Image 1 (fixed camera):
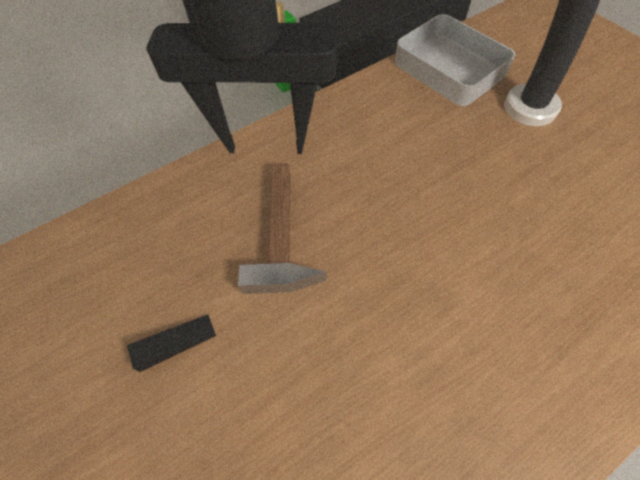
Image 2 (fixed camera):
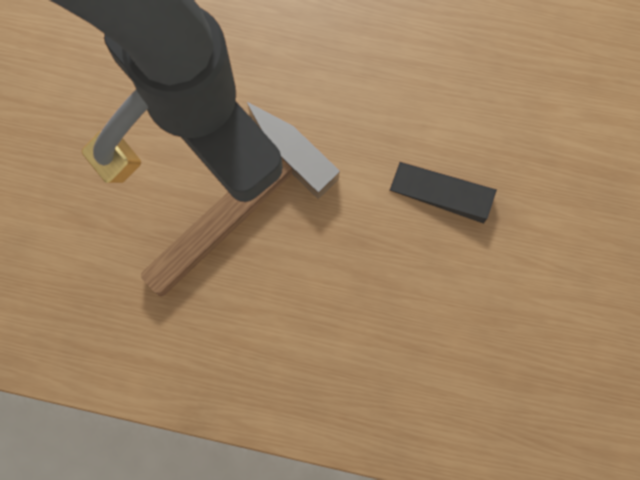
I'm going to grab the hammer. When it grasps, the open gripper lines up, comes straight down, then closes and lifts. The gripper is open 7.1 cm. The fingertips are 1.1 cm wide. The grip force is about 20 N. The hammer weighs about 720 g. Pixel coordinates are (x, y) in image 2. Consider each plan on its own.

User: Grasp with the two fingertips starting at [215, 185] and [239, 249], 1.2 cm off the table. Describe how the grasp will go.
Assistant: It swings in the fingers, since they grip too far from its center of mass.

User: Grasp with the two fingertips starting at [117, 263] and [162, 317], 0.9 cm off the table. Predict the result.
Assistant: The fingers miss it, and close on air.
